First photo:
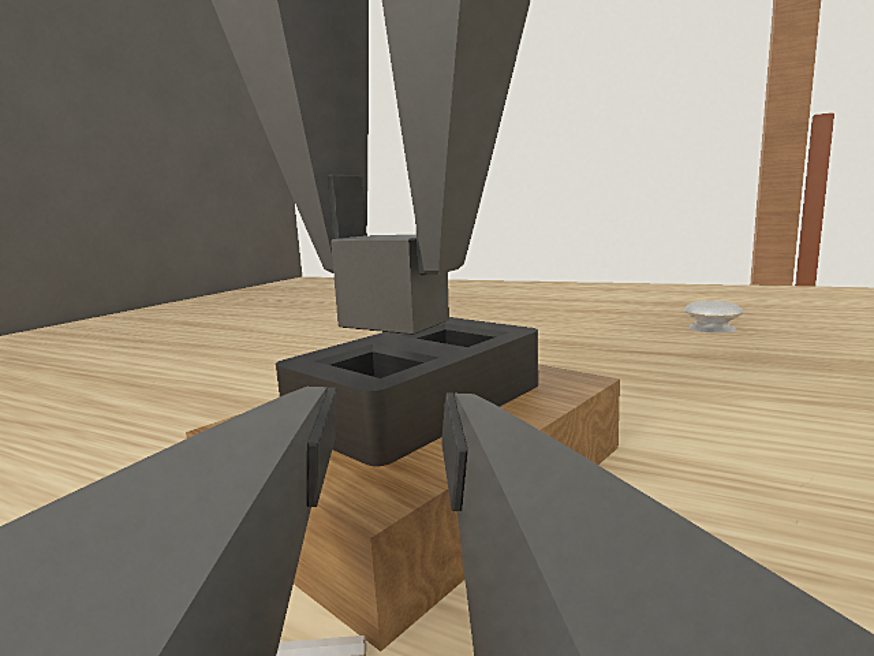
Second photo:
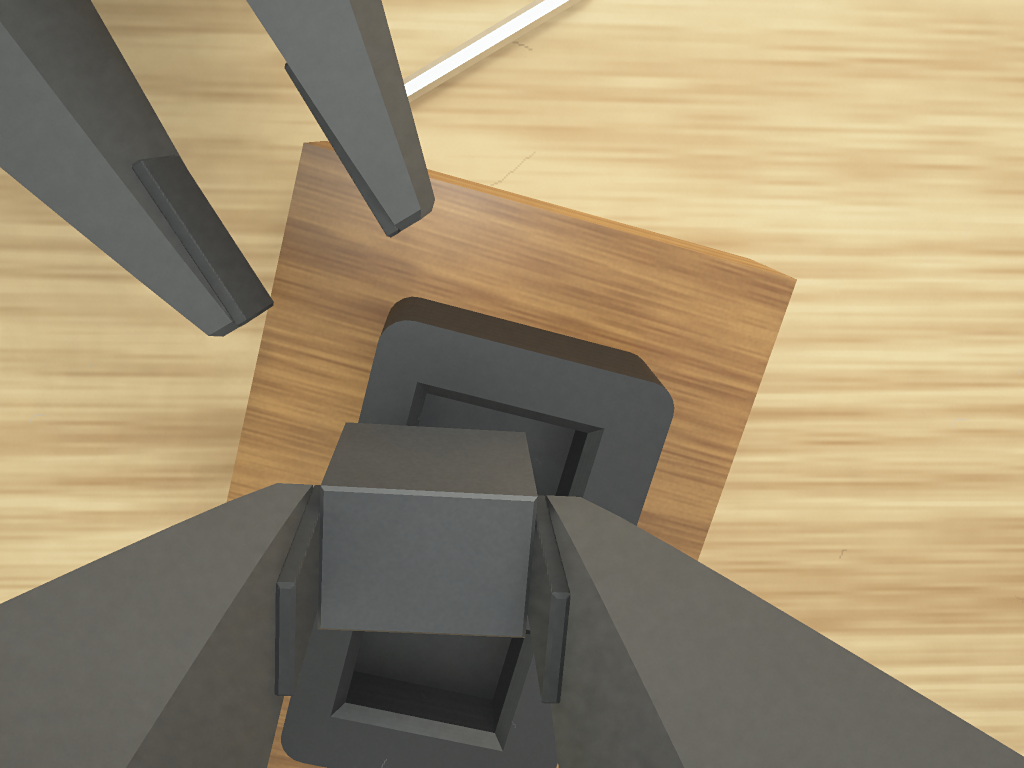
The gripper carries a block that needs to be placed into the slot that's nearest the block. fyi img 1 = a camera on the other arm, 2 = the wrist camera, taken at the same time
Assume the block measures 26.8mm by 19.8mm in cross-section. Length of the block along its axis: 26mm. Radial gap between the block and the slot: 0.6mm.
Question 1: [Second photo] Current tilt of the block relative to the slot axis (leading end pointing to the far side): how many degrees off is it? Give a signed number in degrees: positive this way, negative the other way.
-0.3

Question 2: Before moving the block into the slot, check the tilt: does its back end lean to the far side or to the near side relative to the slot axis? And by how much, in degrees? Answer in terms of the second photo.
Far side, 0.3 degrees

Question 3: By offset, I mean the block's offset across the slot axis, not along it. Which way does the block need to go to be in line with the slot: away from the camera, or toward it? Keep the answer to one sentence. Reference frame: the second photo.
It needs to go away from the camera.

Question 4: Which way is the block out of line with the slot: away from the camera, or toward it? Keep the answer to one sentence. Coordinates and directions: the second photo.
It is out of line toward the camera.

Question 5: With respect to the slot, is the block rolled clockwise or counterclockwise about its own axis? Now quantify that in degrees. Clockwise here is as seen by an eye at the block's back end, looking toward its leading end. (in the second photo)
Counterclockwise, 11.2 degrees

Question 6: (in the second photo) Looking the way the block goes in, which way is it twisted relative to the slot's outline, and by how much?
Counterclockwise, 11.2°

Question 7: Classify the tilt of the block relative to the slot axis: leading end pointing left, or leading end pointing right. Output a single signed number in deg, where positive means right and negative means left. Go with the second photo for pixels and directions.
0.5
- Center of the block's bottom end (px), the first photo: [394, 324]
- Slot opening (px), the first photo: [376, 359]
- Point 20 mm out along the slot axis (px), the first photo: [371, 297]
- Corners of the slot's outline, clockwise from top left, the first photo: [322, 360], [371, 346], [430, 358], [380, 375]
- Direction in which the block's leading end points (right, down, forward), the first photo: [0.04, 0.97, 0.22]
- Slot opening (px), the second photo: [492, 474]
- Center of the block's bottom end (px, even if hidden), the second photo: [432, 487]
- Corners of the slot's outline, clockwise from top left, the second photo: [426, 396], [589, 436], [554, 548], [395, 512]
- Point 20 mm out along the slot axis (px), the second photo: [497, 523]
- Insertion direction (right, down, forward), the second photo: [-0.06, -0.26, 0.96]
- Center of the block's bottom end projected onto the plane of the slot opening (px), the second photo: [434, 459]
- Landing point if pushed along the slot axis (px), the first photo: [397, 364]
